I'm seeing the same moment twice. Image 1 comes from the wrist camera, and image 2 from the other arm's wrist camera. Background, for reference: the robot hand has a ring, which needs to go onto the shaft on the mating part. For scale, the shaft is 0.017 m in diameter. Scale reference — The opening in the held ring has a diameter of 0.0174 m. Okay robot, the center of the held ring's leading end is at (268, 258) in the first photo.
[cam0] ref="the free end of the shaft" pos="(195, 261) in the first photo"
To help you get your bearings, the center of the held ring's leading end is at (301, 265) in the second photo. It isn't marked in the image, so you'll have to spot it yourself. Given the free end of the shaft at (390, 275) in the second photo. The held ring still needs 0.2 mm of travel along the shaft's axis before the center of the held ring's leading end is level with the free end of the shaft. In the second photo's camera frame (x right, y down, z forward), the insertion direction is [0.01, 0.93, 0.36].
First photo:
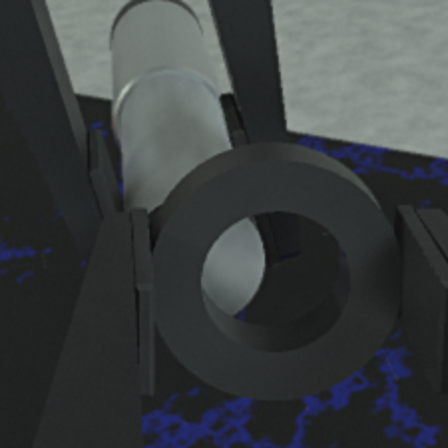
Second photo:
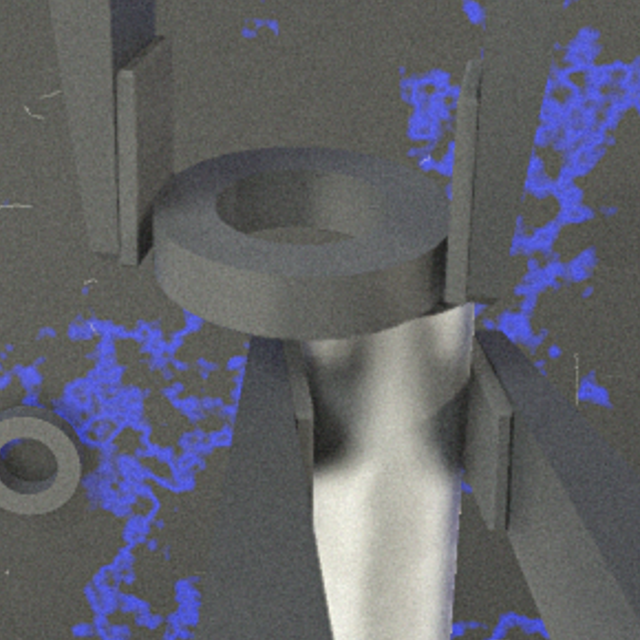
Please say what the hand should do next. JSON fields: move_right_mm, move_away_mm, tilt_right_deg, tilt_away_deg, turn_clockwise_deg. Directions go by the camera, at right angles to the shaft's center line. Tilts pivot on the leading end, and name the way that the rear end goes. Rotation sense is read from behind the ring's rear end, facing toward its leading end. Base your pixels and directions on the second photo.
{"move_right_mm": 8.9, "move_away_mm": -0.9, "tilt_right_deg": 0, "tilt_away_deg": 0, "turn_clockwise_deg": 0}
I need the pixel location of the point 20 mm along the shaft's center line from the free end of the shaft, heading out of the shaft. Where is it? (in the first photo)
(208, 340)
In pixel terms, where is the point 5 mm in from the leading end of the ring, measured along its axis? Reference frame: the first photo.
(274, 276)
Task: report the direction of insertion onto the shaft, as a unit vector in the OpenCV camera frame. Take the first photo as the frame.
[-0.01, -0.16, 0.99]
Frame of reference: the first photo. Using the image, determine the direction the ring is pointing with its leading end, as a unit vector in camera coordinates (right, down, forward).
[-0.01, -0.16, 0.99]
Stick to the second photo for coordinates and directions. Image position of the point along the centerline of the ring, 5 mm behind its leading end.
(302, 220)
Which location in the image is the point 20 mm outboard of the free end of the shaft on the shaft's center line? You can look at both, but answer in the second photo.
(398, 87)
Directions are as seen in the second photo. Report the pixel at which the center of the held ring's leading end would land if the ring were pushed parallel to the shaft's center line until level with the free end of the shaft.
(301, 266)
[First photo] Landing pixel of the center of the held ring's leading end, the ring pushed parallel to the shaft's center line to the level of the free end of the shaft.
(268, 258)
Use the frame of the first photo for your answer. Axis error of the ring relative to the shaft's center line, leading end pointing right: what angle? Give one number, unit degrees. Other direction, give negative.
0
